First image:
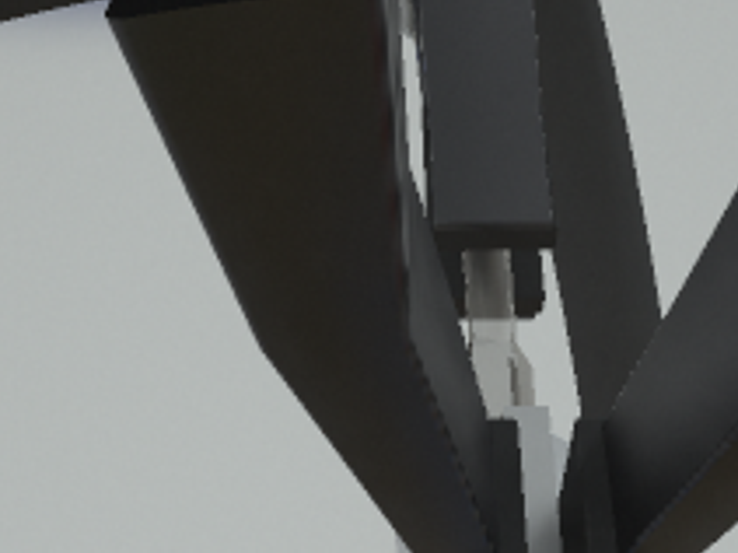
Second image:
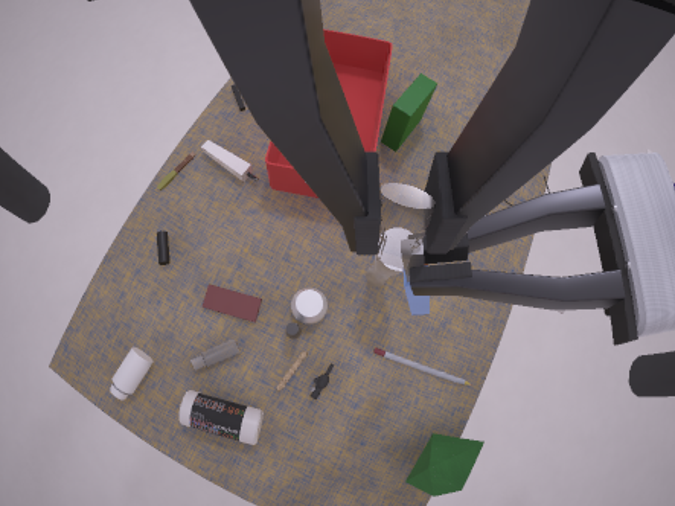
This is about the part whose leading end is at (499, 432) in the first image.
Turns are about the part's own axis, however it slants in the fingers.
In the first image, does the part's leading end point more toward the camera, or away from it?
toward
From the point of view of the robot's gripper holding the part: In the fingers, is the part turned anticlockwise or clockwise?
clockwise
